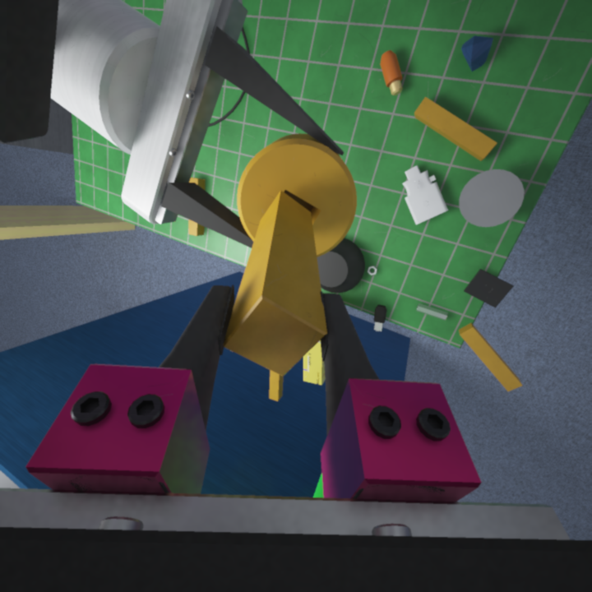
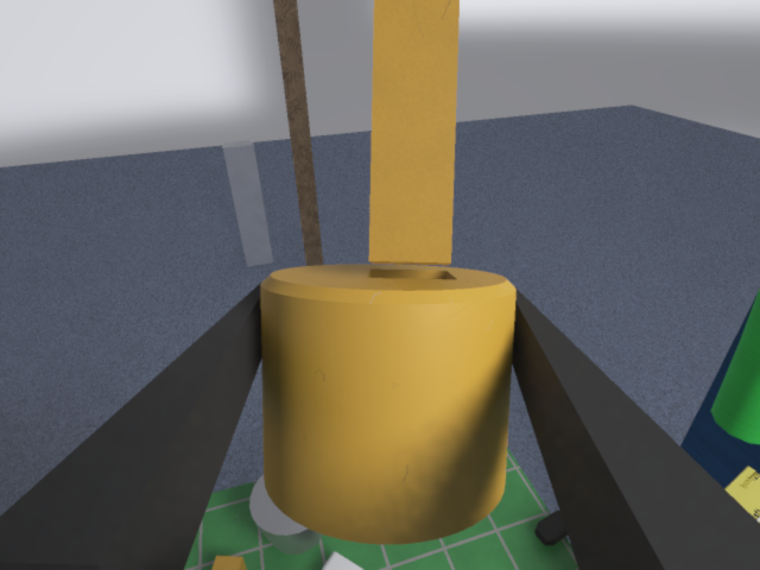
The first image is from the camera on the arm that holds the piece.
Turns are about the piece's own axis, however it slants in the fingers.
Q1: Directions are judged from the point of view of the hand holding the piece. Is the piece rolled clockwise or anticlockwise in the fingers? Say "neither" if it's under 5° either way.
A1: clockwise

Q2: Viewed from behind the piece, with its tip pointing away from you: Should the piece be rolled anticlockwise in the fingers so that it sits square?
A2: yes

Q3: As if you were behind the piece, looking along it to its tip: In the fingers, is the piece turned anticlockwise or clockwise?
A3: clockwise

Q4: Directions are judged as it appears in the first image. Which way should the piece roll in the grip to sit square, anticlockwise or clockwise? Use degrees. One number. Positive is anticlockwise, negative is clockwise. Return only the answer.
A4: 31

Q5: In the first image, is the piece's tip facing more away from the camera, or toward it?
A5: away
